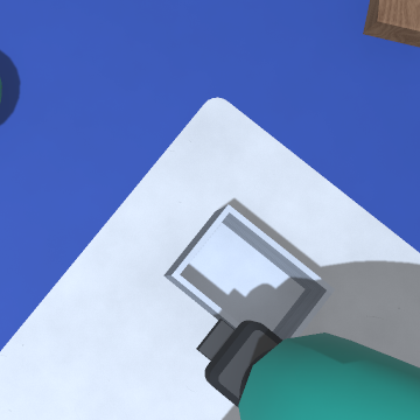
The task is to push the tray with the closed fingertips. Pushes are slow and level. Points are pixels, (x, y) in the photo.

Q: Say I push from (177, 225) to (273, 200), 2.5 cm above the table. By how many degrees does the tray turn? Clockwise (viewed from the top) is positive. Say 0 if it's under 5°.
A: 30
